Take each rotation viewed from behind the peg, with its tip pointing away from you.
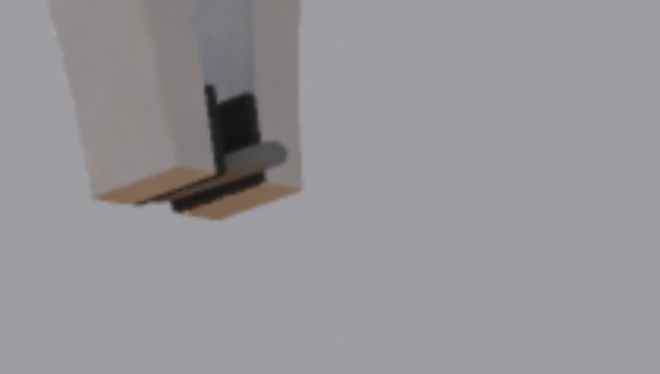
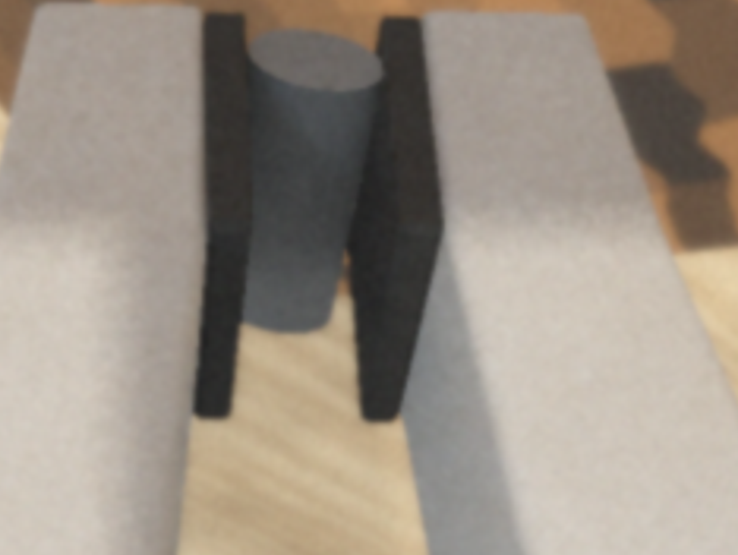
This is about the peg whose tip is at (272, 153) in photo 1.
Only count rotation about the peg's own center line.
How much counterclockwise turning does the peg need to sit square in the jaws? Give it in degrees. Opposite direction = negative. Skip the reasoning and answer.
12

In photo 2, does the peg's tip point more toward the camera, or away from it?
Away
